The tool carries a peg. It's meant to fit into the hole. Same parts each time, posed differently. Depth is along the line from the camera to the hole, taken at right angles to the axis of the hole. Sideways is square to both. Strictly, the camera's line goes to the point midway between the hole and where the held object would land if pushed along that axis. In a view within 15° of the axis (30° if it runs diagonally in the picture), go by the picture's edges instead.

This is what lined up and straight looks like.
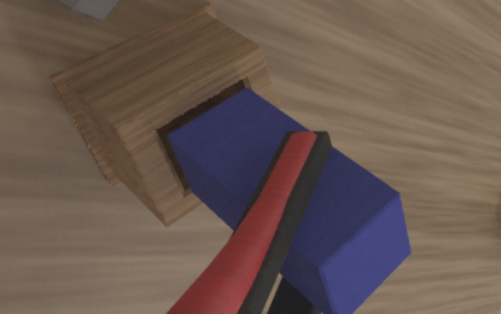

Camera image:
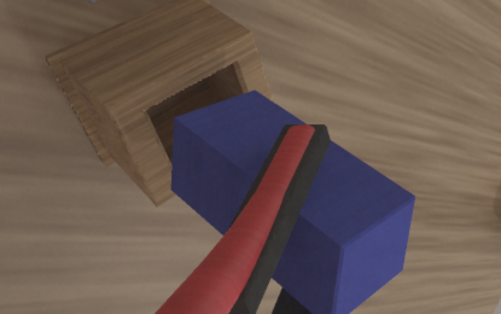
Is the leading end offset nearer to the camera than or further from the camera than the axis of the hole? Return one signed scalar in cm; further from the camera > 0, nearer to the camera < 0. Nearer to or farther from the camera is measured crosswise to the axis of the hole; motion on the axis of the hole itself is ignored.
-0.1

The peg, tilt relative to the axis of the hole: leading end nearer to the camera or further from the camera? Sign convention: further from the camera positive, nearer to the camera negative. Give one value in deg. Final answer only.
-4

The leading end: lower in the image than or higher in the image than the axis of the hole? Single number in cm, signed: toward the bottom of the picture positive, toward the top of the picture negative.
0.2

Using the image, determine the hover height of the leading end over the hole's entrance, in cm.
0.8 cm

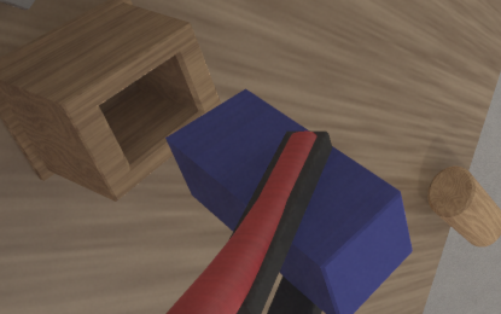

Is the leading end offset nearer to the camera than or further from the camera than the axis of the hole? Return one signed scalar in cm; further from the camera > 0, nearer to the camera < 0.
-0.2

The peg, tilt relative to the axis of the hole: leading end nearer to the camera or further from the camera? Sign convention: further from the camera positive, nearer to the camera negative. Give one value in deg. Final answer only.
6

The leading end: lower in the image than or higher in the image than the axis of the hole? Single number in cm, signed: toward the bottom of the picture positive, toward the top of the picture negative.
0.1

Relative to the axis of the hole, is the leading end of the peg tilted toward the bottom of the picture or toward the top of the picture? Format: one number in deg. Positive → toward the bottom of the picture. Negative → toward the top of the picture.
-10

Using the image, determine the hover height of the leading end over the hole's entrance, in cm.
2.6 cm
